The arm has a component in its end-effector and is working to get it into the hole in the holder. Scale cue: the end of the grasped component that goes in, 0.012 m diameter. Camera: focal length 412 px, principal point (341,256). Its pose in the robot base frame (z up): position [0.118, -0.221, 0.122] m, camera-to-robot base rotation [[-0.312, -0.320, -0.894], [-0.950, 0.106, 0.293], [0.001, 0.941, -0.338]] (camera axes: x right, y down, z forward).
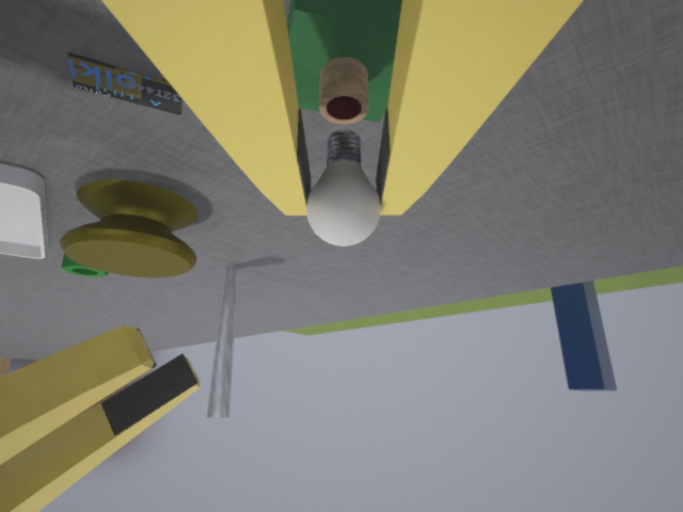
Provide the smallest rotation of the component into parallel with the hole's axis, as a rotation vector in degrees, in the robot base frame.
[0, 0, 0]

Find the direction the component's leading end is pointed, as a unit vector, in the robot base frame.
[-0.01, -0.01, -1.00]

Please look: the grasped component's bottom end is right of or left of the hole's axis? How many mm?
0 mm

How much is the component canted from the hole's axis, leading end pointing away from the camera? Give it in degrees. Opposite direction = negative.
0

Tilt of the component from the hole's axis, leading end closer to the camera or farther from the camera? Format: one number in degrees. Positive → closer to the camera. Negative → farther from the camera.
0

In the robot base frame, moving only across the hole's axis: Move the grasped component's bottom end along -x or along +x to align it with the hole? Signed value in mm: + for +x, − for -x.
2

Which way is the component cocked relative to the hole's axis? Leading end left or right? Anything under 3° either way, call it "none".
none

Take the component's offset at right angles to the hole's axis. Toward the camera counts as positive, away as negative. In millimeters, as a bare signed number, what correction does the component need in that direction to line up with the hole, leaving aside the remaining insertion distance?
2

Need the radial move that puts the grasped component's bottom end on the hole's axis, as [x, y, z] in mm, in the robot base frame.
[1.9, -0.6, 0.0]
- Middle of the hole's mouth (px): (344,108)
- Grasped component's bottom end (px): (344,139)
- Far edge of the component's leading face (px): (344,149)
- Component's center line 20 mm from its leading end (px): (343,191)
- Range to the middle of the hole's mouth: 15.1 cm
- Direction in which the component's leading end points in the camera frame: [0.01, -0.94, 0.34]
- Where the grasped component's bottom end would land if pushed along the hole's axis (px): (343,112)
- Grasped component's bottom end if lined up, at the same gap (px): (344,136)
